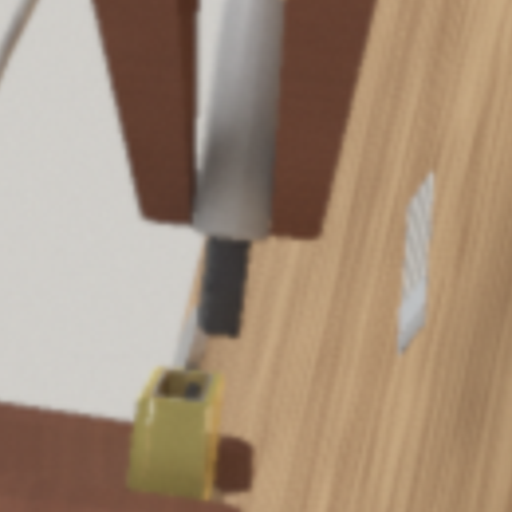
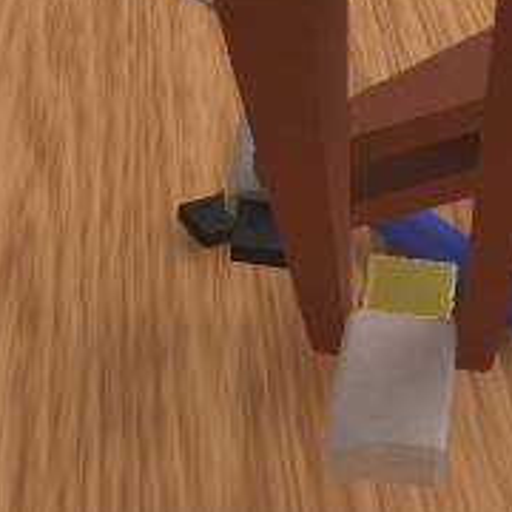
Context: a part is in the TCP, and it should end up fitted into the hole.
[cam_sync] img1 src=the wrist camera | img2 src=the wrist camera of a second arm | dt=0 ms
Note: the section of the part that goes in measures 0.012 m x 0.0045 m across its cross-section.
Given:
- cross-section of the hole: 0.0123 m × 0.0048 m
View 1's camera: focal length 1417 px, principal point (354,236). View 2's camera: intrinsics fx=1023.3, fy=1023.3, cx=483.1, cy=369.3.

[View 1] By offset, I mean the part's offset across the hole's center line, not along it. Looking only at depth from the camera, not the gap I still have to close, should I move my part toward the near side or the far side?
Toward the near side.

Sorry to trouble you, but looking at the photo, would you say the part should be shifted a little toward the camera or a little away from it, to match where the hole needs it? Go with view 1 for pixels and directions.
toward

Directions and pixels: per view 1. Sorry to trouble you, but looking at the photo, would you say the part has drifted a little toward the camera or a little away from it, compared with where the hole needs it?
away

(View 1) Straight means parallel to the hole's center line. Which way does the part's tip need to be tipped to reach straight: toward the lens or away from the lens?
Away from the lens, by 6°.

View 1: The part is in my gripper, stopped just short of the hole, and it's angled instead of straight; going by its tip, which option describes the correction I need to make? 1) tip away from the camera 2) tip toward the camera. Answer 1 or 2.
1

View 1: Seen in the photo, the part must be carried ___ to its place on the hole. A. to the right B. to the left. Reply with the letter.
B

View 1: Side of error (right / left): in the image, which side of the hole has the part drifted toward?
Right
